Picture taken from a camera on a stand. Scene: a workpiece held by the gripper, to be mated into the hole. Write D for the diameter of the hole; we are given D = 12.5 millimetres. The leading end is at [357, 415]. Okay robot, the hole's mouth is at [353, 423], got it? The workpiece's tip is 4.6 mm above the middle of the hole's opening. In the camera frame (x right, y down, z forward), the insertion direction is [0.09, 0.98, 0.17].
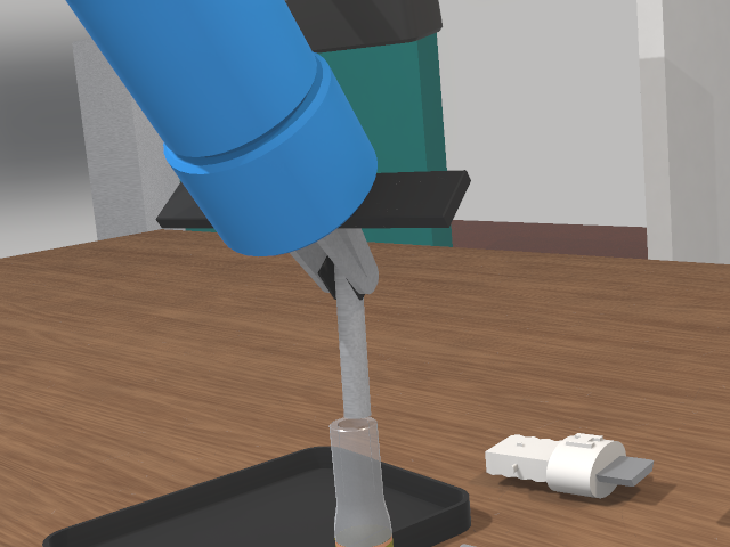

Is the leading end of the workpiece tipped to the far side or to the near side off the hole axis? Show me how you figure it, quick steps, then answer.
If it were straight, the workpiece would be seen about 73° from end-on
It's seen about 77° from end-on
Its rear end leans 77 - 73 = 4° to the far side, so its leading end points to the near side
Final answer: Near side
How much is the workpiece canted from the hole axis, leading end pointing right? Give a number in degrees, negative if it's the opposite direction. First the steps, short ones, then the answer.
Leading end at [357, 415]
30 mm back along its center line: [352, 340]
If it were straight, that would be at [350, 341]
The difference has a component of 2.0 px right
At about 2.56 px/mm, that's 2.0 / 2.56 = 0.8 mm
Its rear end leans asin(0.8 / 30) = 2° that way, so its leading end points left
Final answer: -2
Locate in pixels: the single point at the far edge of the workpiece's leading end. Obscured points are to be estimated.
[357, 412]
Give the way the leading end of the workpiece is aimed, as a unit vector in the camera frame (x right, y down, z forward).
[0.06, 0.99, 0.10]
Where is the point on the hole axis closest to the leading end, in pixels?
[352, 411]
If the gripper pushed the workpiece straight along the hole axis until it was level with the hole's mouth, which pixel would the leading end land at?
[358, 426]
